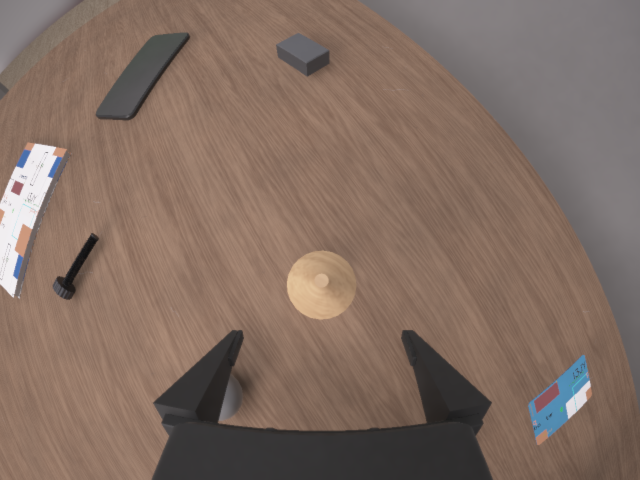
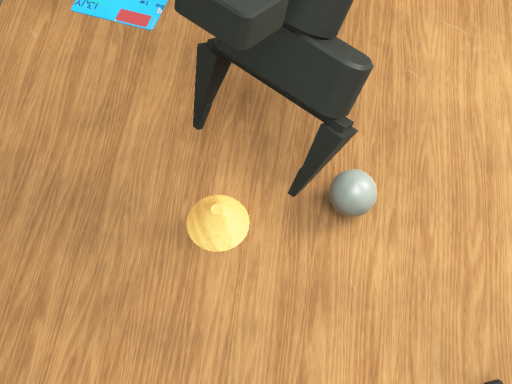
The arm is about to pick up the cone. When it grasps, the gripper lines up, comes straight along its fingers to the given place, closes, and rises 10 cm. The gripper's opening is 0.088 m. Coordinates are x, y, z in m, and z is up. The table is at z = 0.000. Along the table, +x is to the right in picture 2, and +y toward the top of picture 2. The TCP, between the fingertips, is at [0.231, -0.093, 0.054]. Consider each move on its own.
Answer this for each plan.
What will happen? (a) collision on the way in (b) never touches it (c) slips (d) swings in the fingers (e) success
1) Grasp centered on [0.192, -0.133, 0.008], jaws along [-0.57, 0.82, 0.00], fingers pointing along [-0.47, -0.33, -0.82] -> c
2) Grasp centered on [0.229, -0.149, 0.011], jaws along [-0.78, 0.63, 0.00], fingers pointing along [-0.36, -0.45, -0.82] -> a
